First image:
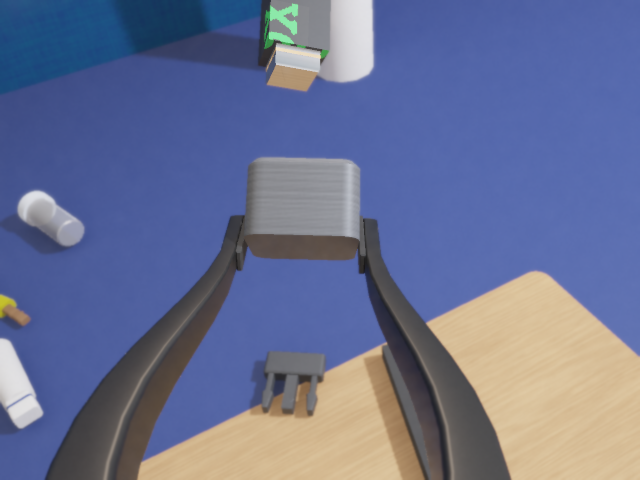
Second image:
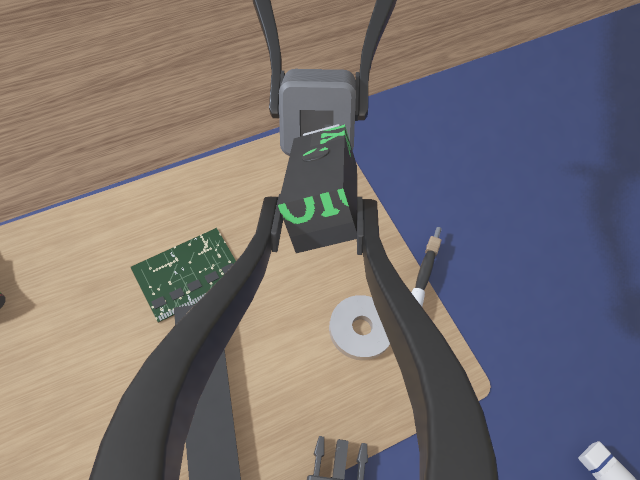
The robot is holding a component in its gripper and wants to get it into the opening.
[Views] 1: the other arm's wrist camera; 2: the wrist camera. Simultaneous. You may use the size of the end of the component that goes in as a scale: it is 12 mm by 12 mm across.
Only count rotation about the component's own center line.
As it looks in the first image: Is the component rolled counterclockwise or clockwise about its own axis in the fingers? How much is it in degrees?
17 degrees clockwise
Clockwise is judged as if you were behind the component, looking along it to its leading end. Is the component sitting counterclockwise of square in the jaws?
yes
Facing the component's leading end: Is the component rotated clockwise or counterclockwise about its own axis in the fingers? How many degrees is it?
17 degrees clockwise
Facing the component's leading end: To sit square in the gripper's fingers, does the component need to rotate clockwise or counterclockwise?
counterclockwise
